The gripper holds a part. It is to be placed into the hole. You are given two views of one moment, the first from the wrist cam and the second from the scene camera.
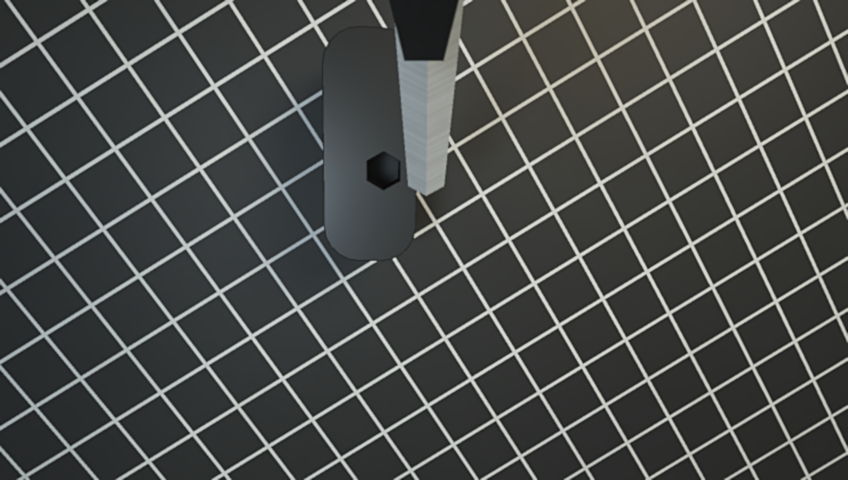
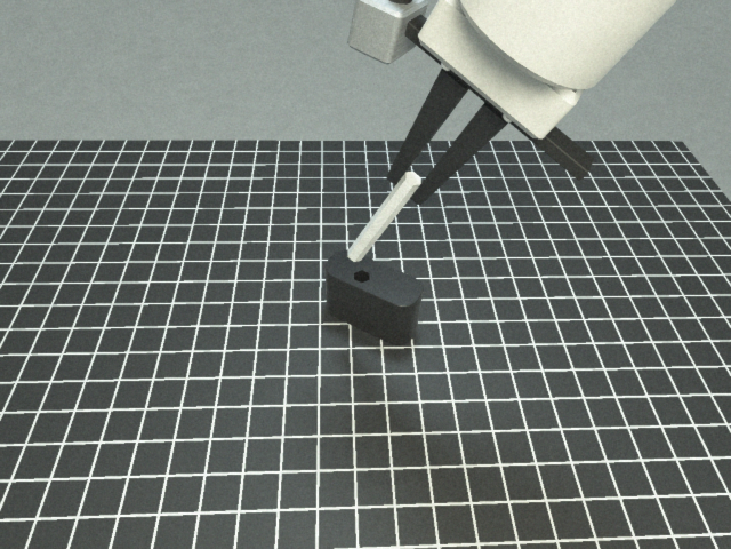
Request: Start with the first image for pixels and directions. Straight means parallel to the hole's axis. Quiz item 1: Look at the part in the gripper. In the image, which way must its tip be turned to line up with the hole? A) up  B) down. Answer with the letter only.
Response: A
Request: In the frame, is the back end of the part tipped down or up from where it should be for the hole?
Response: up
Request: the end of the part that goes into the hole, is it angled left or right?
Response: right
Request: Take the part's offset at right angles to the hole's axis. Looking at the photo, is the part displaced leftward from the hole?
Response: No
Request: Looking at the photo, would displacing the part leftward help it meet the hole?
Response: Yes
